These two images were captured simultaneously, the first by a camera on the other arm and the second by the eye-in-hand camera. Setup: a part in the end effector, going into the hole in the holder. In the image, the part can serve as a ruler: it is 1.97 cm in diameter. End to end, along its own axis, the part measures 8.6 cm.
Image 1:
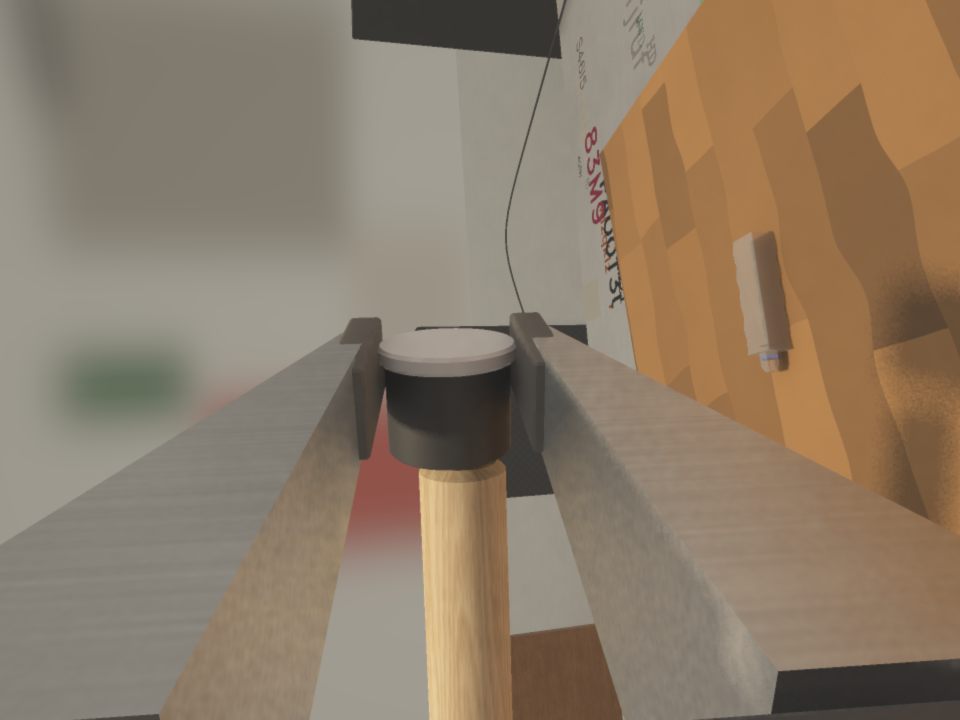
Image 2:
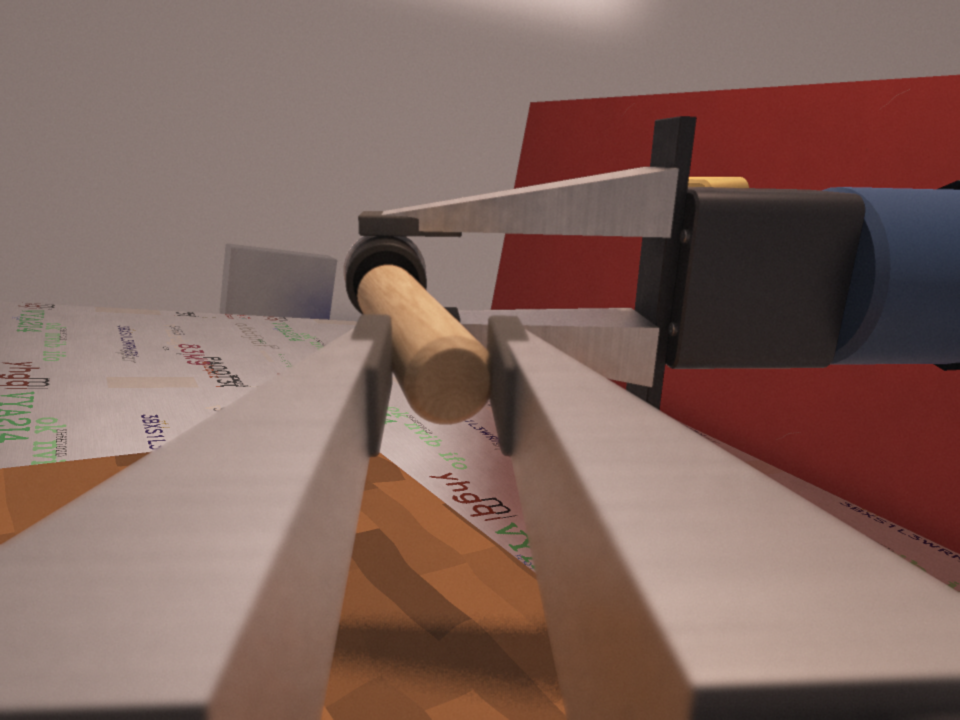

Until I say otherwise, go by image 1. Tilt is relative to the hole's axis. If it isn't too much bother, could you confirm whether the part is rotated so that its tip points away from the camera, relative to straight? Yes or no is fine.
Yes
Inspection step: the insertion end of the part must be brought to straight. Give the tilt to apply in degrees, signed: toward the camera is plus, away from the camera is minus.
8°
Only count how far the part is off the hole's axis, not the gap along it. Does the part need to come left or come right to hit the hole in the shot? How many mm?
Left, 2.6 mm
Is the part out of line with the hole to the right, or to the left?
right
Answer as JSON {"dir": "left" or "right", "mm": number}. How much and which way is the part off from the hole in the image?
{"dir": "right", "mm": 2.6}
